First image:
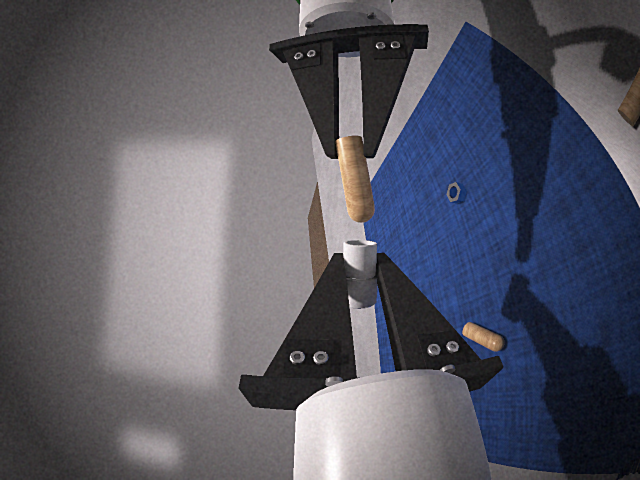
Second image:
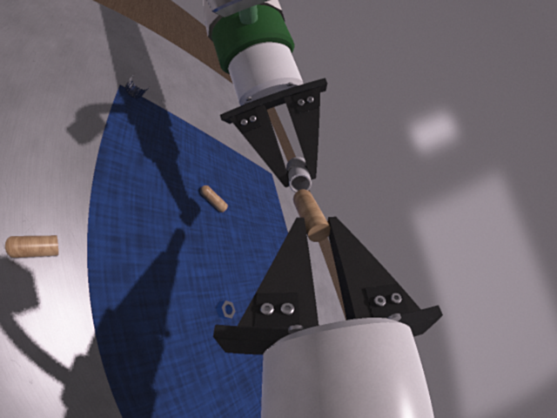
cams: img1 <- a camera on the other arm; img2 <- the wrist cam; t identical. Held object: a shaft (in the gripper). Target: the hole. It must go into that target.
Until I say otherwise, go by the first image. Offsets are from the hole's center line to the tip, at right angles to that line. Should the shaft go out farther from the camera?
No

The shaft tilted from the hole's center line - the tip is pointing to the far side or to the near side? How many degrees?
1.8 degrees to the near side

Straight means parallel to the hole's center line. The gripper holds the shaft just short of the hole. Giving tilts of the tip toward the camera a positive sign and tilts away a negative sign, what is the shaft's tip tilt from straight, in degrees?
+1.8°

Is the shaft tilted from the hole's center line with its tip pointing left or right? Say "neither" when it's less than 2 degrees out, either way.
Right

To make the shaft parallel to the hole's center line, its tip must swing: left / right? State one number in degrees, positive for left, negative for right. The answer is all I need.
10.1

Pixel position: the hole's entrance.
[360, 242]

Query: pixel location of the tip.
[363, 222]

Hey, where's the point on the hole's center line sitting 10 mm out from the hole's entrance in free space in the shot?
[360, 223]

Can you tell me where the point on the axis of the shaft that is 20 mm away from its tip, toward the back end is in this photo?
[356, 184]

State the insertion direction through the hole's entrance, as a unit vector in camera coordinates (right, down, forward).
[0.00, 0.99, 0.17]

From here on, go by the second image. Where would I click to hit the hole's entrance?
[300, 184]

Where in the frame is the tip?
[300, 194]

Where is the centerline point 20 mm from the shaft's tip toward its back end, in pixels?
[307, 209]

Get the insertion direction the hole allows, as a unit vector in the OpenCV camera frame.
[0.00, -0.58, 0.82]

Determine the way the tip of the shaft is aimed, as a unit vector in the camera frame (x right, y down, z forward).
[-0.18, -0.57, 0.80]

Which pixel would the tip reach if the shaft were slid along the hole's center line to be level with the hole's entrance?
[299, 187]

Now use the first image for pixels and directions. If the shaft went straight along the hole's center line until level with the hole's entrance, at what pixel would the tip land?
[362, 241]

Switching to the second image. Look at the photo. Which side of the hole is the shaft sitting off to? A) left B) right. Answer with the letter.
A

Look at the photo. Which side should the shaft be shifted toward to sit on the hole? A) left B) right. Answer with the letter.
B
